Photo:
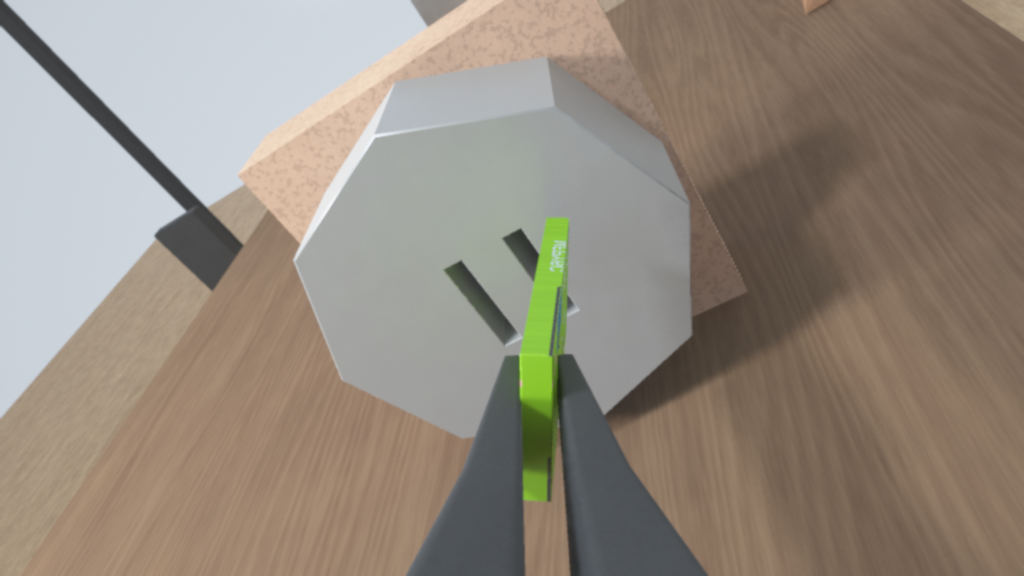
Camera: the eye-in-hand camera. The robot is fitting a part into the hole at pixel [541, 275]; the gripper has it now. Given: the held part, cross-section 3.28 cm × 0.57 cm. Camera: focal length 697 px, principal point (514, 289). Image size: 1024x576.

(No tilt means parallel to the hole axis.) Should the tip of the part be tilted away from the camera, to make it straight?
No
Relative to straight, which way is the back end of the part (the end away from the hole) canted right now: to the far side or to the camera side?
Camera side
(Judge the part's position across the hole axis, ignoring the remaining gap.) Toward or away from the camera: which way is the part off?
Toward the camera
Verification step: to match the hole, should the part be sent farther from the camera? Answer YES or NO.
YES
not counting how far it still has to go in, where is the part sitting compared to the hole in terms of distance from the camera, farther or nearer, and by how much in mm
nearer, 8.7 mm
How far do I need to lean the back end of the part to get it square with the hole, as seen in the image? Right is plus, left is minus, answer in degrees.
6°
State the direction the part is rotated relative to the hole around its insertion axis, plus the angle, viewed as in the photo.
clockwise, 30°
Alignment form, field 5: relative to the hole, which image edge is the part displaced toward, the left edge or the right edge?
Right edge
